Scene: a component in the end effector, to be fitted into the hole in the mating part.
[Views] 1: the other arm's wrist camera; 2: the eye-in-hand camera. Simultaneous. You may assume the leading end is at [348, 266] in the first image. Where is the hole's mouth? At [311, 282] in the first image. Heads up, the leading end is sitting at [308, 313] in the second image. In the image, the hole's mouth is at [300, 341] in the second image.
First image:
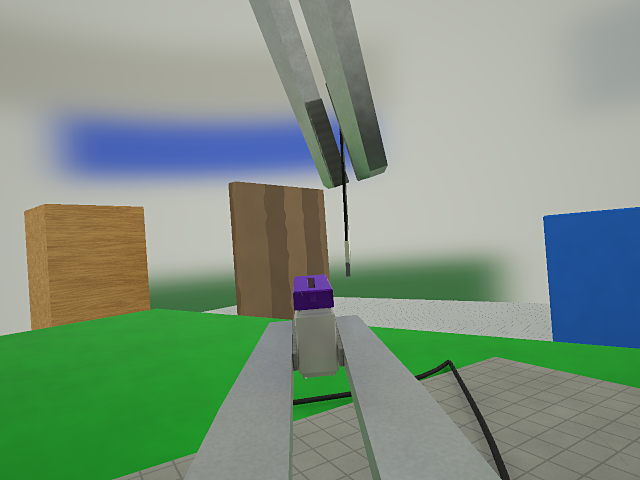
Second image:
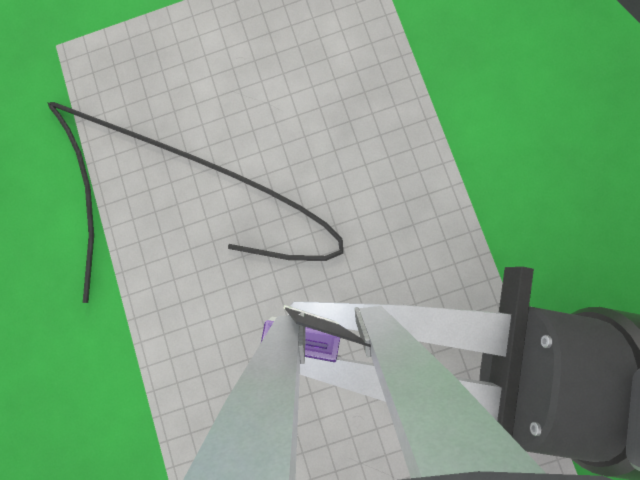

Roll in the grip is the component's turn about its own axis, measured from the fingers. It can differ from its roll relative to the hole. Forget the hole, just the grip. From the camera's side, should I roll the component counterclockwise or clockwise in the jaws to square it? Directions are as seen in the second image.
counterclockwise
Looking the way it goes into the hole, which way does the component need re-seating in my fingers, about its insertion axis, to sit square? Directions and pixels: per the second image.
Counterclockwise
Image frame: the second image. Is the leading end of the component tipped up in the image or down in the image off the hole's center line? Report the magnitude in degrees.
Up, 1 degree
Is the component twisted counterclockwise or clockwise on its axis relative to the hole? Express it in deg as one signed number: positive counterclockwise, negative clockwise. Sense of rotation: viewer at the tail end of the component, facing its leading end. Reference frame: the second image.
-8
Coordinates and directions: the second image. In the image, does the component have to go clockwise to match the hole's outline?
No.
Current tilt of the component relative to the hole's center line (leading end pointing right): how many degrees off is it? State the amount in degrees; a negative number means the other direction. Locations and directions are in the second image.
-9
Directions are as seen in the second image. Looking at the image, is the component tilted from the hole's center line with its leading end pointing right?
No
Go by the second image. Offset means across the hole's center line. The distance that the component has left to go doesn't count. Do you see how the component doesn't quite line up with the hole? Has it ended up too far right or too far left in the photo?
It's ended up too far right.
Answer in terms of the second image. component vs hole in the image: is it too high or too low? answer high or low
high
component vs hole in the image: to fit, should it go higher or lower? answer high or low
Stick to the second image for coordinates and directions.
low
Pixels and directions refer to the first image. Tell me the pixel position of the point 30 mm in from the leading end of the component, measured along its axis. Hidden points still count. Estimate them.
[343, 164]
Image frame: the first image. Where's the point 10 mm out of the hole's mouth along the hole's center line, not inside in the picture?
[308, 249]
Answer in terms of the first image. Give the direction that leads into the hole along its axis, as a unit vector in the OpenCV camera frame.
[0.08, 1.00, 0.05]
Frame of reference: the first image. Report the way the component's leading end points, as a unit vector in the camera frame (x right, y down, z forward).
[0.06, 0.98, 0.20]
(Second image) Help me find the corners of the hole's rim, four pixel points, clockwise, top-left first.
[273, 334], [327, 344], [326, 349], [272, 339]
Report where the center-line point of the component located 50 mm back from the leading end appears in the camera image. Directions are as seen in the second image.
[333, 333]
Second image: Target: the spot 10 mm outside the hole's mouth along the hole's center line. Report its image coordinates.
[298, 345]
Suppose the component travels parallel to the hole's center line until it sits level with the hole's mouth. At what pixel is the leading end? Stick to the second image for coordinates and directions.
[309, 313]
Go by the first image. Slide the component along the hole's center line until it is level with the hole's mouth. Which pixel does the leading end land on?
[349, 279]
